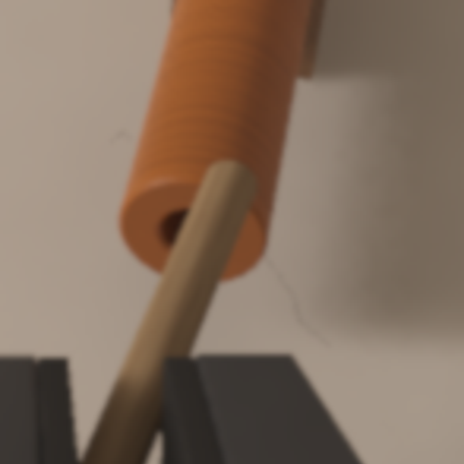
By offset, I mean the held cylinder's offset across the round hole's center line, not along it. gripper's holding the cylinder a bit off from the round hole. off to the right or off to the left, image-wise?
to the right
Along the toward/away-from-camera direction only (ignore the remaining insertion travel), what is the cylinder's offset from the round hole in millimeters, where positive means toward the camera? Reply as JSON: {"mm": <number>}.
{"mm": 9.4}
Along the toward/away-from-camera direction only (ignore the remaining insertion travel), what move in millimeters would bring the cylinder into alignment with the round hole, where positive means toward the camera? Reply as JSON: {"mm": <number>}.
{"mm": -9.4}
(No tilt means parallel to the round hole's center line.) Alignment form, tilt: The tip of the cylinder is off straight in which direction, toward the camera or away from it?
The tip is off straight by 4° away from the camera.
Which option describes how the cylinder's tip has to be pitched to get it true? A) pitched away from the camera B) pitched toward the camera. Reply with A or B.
B
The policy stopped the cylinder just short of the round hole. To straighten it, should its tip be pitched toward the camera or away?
Its tip should be pitched toward the camera.
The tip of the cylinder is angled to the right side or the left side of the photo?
It is angled to the right side.
